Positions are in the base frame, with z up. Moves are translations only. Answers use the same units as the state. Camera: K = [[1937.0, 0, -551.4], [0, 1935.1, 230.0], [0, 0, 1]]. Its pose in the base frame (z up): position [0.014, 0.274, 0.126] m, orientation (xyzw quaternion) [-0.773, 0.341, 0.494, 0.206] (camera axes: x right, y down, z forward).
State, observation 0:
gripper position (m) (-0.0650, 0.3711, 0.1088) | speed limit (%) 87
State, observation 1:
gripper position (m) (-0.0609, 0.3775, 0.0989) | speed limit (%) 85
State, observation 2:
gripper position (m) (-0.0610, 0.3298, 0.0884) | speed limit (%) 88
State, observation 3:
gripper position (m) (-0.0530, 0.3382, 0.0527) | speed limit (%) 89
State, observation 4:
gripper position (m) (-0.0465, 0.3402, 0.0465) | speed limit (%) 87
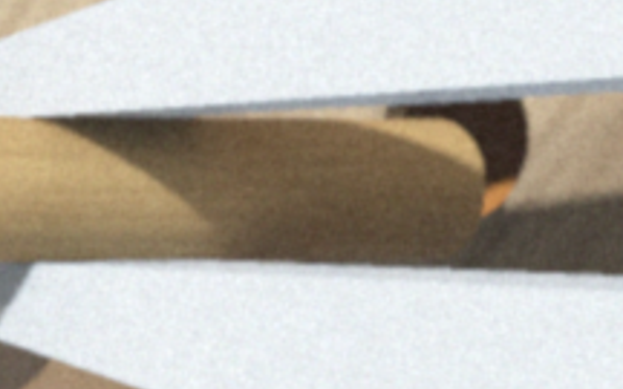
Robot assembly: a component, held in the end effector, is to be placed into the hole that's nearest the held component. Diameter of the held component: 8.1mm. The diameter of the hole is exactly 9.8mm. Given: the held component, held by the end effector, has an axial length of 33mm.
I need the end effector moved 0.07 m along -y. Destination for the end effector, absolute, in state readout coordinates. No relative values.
(-0.0465, 0.2702, 0.0465)
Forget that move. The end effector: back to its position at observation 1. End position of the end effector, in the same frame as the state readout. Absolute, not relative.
(-0.0609, 0.3775, 0.0989)
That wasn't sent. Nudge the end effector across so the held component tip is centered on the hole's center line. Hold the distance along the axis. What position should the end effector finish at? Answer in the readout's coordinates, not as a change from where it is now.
(-0.0451, 0.3430, 0.0465)
